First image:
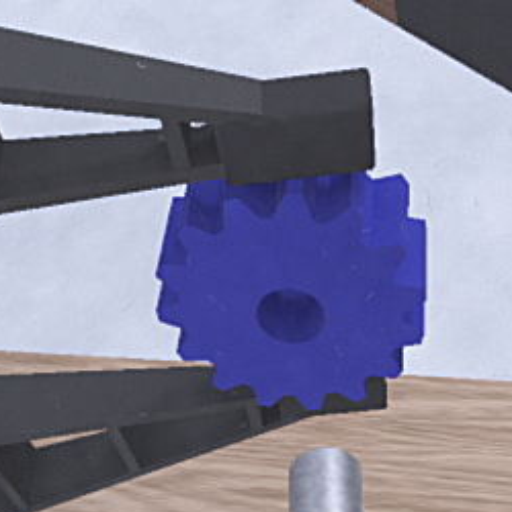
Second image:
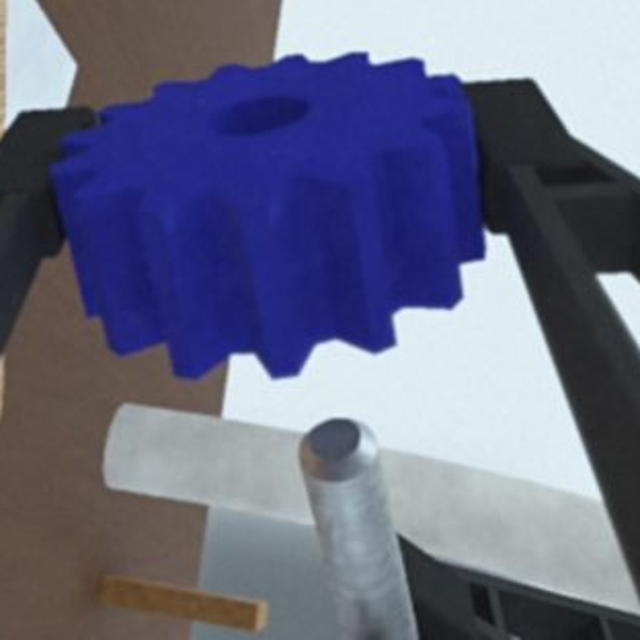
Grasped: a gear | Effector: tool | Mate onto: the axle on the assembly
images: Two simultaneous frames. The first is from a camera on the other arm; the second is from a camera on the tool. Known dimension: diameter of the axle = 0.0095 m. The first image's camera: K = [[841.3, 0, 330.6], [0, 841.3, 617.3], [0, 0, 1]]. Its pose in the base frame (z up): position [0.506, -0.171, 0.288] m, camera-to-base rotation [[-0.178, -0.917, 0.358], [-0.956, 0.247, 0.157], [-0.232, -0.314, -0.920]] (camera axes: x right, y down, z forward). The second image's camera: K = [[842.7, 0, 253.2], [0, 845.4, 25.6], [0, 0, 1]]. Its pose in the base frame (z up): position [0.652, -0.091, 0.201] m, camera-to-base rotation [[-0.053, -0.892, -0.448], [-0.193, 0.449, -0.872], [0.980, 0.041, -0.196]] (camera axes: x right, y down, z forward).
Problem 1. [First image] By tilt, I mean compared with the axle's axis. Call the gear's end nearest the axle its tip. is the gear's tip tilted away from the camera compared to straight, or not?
yes

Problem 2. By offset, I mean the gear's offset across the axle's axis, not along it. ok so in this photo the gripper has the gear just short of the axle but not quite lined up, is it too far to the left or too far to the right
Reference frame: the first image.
too far to the left

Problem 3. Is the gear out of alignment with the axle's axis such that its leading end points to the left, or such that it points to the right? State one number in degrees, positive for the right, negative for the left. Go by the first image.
-5

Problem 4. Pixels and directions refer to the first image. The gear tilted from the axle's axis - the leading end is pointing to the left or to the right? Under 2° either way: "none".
Left

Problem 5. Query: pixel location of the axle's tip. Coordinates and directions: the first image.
[324, 463]

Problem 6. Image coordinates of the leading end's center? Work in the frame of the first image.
[290, 317]

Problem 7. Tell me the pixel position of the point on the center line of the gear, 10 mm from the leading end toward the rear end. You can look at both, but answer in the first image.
[296, 270]

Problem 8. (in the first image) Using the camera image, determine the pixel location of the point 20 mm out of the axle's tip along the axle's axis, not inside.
[320, 355]

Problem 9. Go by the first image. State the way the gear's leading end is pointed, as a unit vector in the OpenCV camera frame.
[-0.06, 0.88, -0.46]

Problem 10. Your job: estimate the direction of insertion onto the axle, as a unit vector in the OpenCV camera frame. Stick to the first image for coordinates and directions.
[0.03, 0.86, -0.50]

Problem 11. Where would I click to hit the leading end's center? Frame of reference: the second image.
[282, 251]

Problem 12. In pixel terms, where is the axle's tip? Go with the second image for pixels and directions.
[335, 438]

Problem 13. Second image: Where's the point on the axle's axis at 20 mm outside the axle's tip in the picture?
[302, 297]

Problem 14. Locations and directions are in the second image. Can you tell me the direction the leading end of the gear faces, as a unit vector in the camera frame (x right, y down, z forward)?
[0.17, 0.96, 0.23]

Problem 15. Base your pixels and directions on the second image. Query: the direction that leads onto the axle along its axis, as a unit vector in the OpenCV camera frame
[0.21, 0.93, 0.31]

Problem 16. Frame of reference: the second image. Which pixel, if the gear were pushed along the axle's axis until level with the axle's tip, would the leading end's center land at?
[333, 468]

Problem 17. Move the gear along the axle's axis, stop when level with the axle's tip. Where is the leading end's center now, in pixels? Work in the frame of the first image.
[293, 467]
